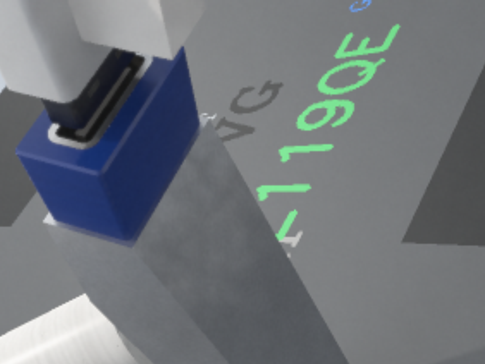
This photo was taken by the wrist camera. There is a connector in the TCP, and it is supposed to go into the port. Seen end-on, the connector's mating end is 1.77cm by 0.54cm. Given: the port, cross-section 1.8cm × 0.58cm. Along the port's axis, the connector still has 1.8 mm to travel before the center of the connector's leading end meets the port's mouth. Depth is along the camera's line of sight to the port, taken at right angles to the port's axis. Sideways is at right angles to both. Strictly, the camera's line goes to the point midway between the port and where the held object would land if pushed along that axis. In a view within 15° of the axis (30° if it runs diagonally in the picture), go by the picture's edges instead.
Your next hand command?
It's lined up and straight, so slide it straight in.
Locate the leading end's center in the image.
(97, 83)
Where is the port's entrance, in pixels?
(101, 95)
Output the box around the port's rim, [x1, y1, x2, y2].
[52, 49, 148, 145]
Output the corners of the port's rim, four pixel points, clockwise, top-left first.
(113, 49), (148, 57), (88, 145), (52, 135)
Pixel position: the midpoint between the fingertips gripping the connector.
(66, 10)
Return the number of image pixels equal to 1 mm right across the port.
7.1
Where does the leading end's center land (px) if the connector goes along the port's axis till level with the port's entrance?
(101, 94)
